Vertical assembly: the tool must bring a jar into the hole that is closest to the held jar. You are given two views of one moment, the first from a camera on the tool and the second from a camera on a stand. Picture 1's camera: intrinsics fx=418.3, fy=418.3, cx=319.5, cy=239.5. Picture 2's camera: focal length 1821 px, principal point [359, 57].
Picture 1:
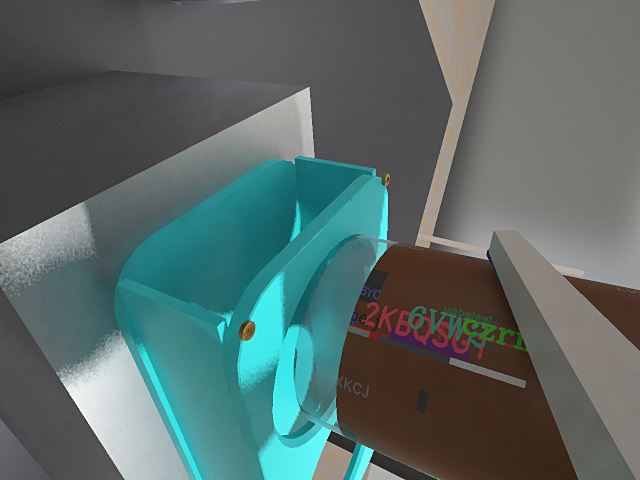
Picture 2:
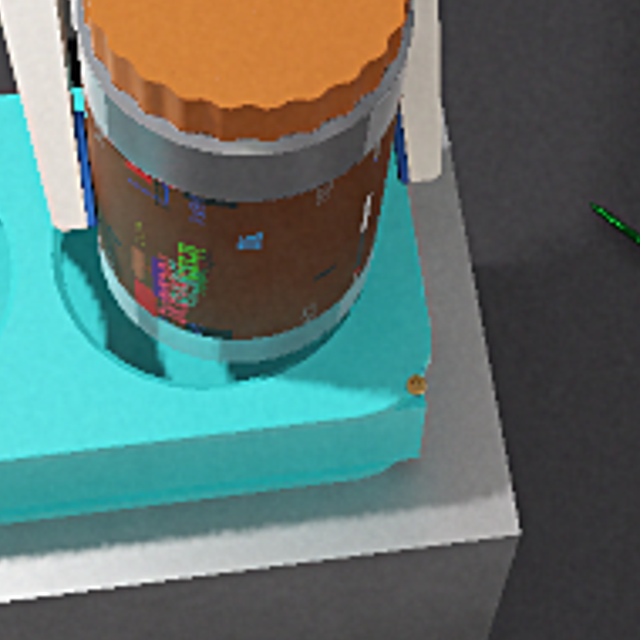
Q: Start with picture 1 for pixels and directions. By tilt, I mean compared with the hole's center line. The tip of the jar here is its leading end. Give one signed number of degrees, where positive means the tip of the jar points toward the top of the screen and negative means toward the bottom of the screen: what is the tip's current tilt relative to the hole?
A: -1.9
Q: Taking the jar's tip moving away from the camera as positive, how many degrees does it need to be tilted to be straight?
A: -2.6°
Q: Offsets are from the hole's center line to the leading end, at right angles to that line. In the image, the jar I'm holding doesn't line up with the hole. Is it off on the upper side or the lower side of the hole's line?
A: upper
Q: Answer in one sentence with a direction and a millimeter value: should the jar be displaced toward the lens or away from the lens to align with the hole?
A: It should be displaced 3 mm away from the lens.
